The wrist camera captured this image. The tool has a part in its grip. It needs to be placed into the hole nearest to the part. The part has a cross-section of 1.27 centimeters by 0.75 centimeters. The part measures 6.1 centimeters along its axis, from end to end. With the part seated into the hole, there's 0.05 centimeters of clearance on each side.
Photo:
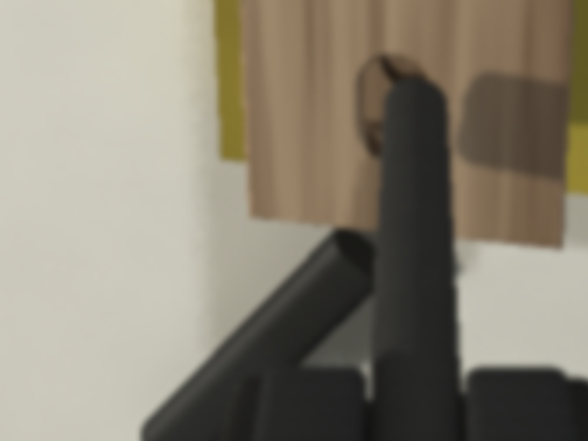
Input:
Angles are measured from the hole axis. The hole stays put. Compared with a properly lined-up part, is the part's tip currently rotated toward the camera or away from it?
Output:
The tip is rotated 1.6° toward the camera.
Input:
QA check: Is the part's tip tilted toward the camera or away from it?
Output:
The tip is tilted 1.6° toward the camera.
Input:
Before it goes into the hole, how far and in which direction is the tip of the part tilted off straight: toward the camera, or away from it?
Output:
1.6° toward the camera
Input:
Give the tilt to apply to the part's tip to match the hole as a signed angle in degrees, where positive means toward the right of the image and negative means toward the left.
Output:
+8.8°
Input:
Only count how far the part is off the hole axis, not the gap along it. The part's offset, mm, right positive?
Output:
2.8 mm
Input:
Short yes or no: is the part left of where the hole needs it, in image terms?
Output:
No
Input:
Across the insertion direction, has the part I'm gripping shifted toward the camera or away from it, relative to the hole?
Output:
It has shifted toward the camera.
